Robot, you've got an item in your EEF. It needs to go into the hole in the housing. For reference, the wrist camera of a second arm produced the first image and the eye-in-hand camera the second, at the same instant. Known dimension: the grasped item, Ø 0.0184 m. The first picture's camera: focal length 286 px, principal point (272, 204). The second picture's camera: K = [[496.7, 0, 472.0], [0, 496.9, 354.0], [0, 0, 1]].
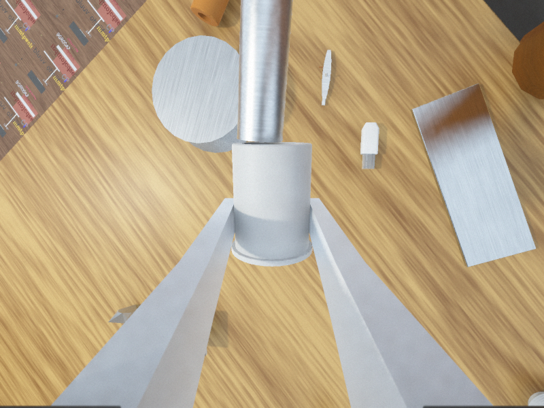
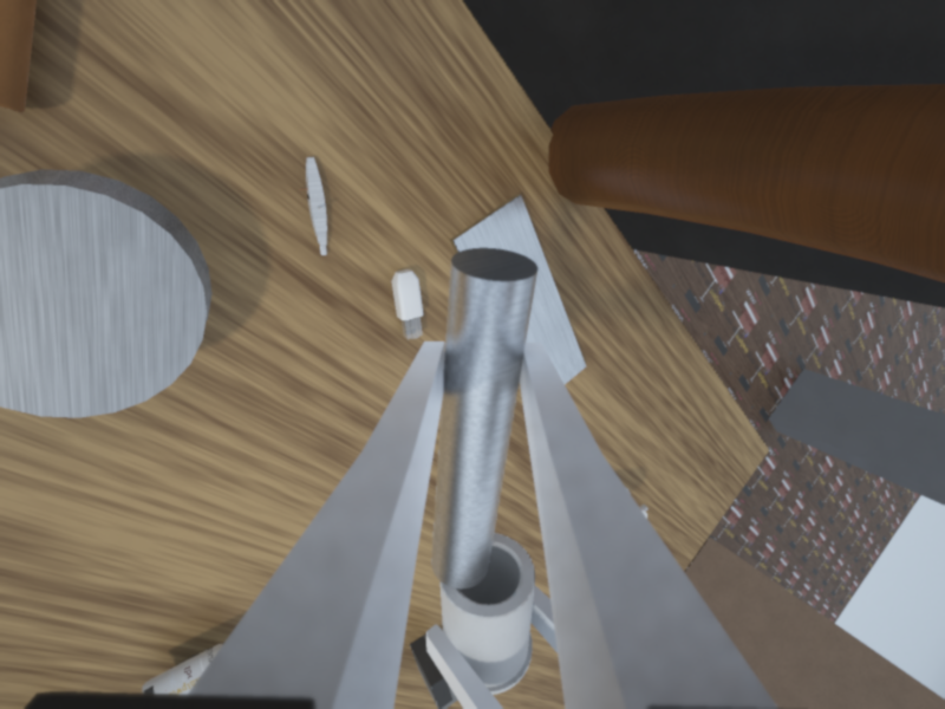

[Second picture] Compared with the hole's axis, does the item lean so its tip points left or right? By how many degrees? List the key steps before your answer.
Tip at (460, 561)
50 mm back along its center line: (473, 445)
If it were straight, that would be at (457, 444)
The difference has a component of 16.5 px right
At about 3.75 px/mm, that's 16.5 / 3.75 = 4.4 mm
Its rear end leans asin(4.4 / 50) = 5° that way, so its tip points left
=> Left, 5°
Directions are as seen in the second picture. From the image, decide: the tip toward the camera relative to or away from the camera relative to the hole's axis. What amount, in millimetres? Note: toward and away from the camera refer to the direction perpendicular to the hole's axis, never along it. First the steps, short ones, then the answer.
The second picture: tip at (460, 561), hole at (487, 571)
The first picture: tip at (259, 139), hole at (272, 143)
Let g be the gap along the axis, d the offset away from the second picture's camera, and s the offset to the right in the second picture
s ≈ -8.7 mm
In the second picture it looks 2.4 mm out along the axis: 0.57 g + 0.82 d + 0.04 s = 2.4
In the first picture it looks 1.4 mm out along the axis: 1.0 g + 0.03 d - 0.03 s = 1.4
Solving: g = 1.1 mm, d = 2.6 mm
=> Away, 2.6 mm
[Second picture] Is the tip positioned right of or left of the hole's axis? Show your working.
Tip at (460, 561), hole at (487, 571)
Gap along the axis ≈ 1.1 mm
Pushed straight in, it lands at (460, 564)
Its miss has a component of 27.2 px left
Scale that way ≈ 3.14 px/mm
Offset = 27.2 / 3.14 = 8.7 mm
=> Left
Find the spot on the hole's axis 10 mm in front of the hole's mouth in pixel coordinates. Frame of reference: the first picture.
(272, 115)
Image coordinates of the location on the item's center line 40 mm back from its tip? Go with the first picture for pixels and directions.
(265, 27)
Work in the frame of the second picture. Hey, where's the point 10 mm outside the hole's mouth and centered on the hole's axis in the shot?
(487, 551)
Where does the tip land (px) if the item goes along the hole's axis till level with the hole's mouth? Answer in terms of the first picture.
(259, 142)
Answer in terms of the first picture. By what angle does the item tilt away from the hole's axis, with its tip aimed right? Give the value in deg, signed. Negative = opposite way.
-4
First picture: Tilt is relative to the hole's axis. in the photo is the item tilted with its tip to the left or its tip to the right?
left
